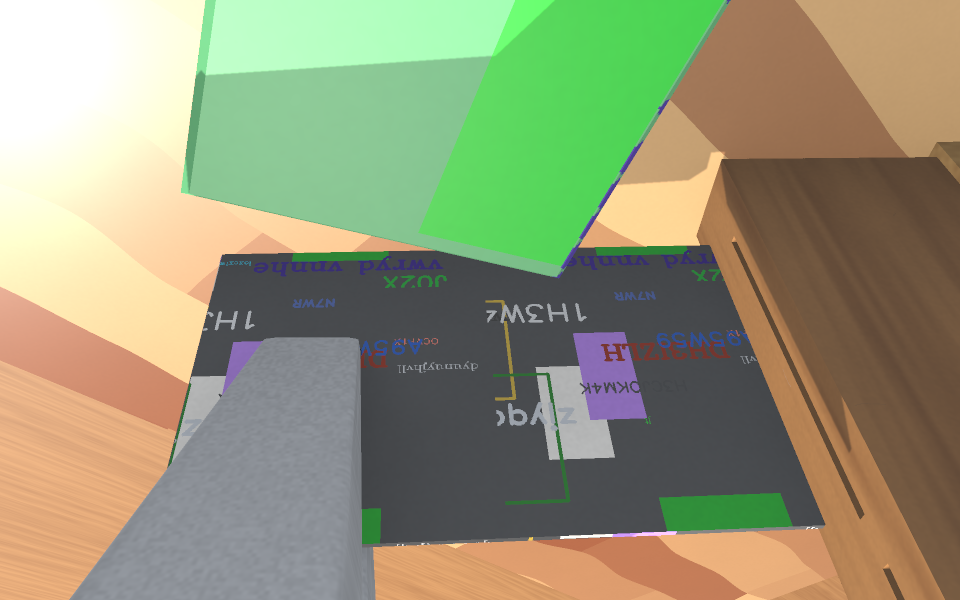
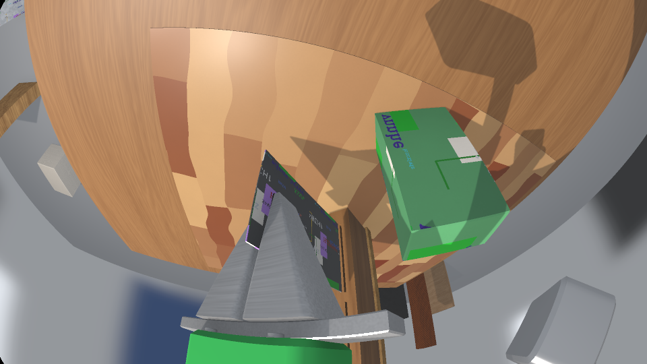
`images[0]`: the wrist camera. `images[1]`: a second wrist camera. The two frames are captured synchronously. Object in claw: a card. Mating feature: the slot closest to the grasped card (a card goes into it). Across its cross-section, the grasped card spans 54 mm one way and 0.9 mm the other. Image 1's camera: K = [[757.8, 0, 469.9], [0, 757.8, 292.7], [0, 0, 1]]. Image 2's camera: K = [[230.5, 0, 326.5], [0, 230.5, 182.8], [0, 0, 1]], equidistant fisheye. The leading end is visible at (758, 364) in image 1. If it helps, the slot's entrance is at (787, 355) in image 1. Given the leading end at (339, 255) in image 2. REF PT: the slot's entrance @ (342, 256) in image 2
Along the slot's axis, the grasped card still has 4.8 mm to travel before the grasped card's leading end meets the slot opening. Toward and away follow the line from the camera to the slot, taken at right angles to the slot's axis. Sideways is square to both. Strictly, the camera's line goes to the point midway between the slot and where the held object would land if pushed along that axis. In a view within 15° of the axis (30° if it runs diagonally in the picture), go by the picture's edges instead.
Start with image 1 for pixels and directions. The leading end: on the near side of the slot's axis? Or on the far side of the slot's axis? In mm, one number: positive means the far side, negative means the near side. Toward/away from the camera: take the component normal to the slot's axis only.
-0.3
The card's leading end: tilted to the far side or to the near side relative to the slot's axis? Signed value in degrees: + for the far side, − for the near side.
-1
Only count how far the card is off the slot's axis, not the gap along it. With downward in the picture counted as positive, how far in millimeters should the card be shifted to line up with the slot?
-1.2 mm
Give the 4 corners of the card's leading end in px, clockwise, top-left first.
(712, 250), (822, 515), (820, 518), (711, 254)
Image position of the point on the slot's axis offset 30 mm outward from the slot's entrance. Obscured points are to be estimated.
(596, 361)
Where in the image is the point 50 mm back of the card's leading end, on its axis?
(434, 373)
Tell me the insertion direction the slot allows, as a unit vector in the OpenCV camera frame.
[1.00, -0.02, 0.07]
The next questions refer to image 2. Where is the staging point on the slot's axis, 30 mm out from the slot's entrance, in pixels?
(323, 240)
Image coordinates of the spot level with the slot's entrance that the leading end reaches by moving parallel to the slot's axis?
(342, 258)
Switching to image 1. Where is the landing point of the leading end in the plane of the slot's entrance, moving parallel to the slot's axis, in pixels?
(788, 363)
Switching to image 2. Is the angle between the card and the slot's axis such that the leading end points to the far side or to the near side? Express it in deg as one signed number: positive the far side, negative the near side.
-1
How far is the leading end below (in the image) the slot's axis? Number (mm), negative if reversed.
1.2
